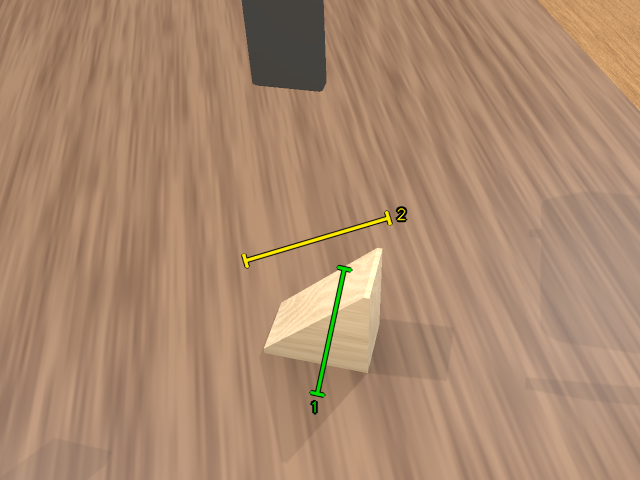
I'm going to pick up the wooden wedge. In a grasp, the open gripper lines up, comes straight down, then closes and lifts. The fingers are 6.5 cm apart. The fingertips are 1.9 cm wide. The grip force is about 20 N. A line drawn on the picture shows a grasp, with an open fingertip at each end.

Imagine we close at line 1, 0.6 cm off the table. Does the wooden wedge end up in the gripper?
Yes.
